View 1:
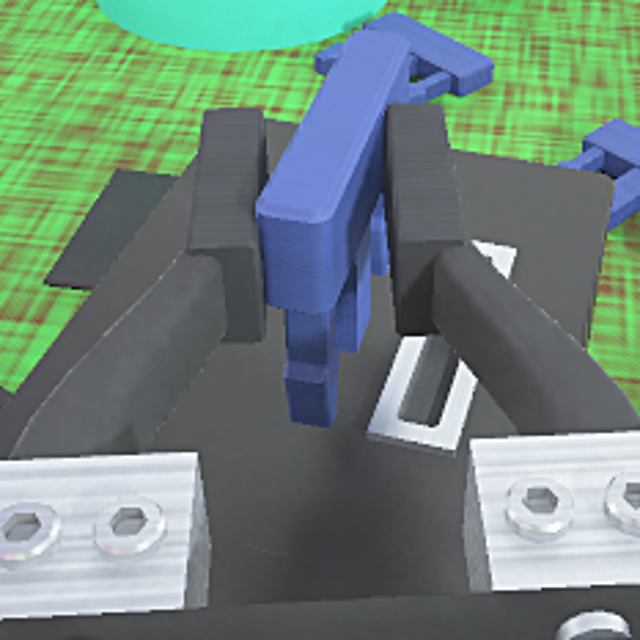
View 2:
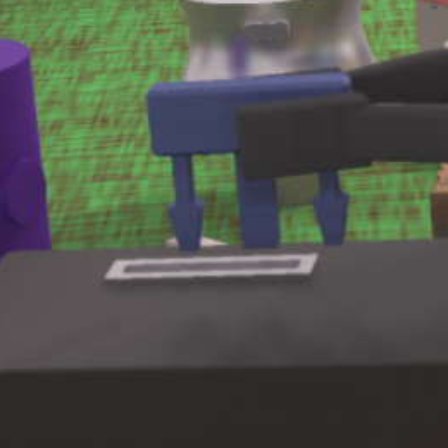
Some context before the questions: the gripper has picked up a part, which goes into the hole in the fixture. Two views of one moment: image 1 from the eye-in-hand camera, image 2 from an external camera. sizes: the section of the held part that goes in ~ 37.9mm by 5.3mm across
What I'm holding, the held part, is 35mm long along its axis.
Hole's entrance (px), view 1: (449, 331)
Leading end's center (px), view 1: (344, 334)
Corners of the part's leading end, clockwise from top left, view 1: (356, 255), (391, 260), (330, 429), (288, 421)
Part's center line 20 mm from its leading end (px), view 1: (342, 215)
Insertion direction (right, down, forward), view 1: [-0.02, 0.79, 0.61]
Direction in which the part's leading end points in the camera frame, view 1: [-0.02, 0.79, 0.61]
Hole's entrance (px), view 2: (211, 266)
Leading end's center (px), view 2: (262, 245)
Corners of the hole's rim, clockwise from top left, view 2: (126, 264), (302, 259), (297, 268), (121, 273)
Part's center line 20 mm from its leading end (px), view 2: (253, 153)
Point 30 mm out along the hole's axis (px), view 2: (198, 132)
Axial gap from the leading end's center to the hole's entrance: 8.3 mm
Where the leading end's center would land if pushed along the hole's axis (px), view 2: (265, 282)
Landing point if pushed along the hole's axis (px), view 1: (345, 378)

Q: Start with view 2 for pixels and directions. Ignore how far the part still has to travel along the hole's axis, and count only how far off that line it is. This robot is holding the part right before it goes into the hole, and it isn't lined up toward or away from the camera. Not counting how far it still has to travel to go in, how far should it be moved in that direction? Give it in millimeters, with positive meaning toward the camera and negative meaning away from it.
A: -14.2 mm

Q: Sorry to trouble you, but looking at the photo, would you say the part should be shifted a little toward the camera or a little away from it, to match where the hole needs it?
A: away

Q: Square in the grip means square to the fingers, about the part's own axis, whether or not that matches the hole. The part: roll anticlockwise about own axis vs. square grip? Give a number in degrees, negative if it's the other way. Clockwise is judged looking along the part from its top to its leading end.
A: -16.6

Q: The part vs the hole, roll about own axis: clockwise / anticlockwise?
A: Anticlockwise

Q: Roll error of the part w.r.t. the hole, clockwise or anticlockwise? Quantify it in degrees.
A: 2.7° anticlockwise

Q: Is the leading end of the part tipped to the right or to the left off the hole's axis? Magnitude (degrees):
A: 0.0°
